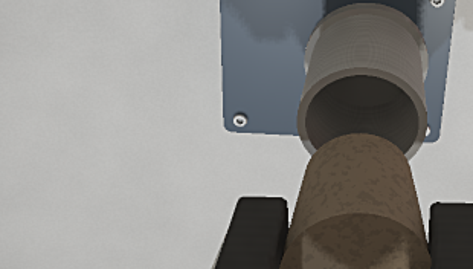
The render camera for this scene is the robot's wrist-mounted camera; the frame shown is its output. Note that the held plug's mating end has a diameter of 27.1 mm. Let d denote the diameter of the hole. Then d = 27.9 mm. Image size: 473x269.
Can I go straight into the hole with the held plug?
No. Tilt the held plug's tail end 2° to the left and 4° away from the viewer, pivoting on its leading end. Move the held plug 7.5 mm toward the viewer. Then guide it straight in.
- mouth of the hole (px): [362, 124]
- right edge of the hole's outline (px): [418, 127]
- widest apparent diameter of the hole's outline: 114 px
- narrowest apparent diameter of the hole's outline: 94 px
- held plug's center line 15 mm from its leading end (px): [357, 236]
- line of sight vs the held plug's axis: 42°
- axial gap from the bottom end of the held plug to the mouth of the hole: 9.6 mm
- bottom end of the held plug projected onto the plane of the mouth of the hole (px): [360, 149]
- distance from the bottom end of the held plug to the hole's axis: 7.5 mm
